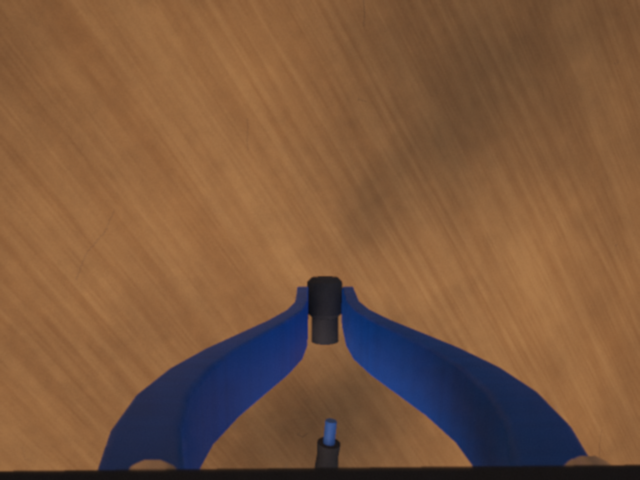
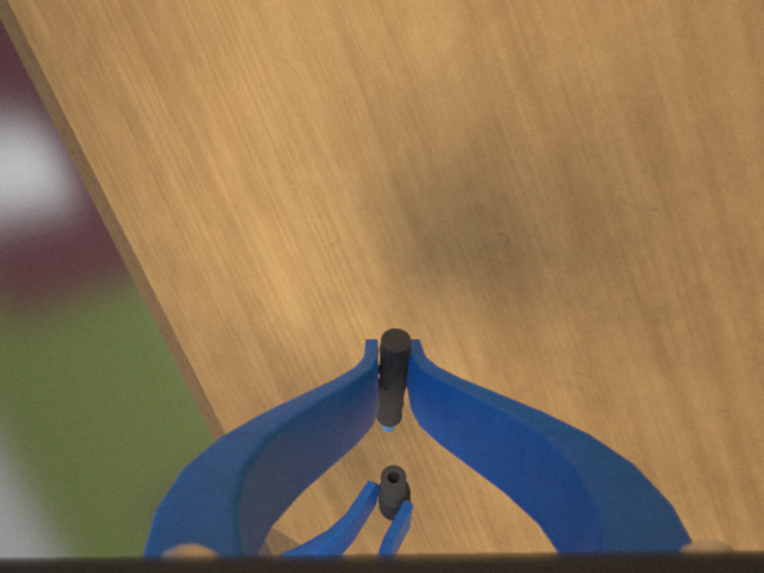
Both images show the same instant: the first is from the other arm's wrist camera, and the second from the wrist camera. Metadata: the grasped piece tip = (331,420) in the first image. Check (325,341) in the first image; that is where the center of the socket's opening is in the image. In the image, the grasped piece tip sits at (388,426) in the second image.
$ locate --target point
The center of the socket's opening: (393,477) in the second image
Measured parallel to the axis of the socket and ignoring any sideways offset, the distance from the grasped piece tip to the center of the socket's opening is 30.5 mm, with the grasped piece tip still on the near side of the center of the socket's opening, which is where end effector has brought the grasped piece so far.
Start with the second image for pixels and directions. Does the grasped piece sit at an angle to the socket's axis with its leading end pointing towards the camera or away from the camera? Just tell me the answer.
away
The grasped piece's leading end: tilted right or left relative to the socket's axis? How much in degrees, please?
left, 4°
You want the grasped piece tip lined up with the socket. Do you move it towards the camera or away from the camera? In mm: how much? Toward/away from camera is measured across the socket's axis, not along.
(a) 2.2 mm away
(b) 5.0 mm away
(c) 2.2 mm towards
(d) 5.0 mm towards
c
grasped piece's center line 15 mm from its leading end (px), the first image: (327,461)
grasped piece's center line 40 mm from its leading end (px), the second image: (394,357)
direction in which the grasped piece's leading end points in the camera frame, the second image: [-0.03, 0.72, 0.69]
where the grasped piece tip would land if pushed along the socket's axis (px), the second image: (390,472)
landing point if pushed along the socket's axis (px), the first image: (330,340)
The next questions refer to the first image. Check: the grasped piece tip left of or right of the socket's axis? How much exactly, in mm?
right, 2.0 mm
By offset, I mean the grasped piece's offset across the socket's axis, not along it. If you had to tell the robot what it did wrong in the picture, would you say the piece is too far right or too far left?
I'd say it's too far right.
